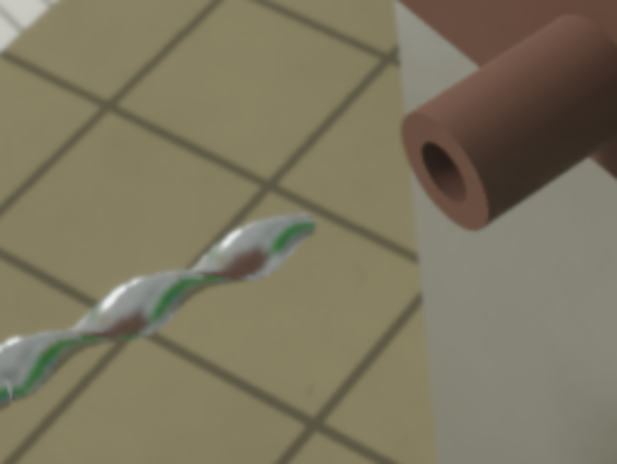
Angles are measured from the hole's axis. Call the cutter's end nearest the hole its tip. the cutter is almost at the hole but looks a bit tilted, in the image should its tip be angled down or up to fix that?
its tip should be angled up.
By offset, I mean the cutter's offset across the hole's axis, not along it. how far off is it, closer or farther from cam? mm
farther, 8.0 mm
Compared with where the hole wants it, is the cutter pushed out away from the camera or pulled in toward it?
Pushed out
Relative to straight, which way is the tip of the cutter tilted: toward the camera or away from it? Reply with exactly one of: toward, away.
away
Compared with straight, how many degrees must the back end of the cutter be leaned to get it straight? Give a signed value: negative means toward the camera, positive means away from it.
+7°
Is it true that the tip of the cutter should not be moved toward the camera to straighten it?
No
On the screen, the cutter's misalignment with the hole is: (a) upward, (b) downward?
(a) upward
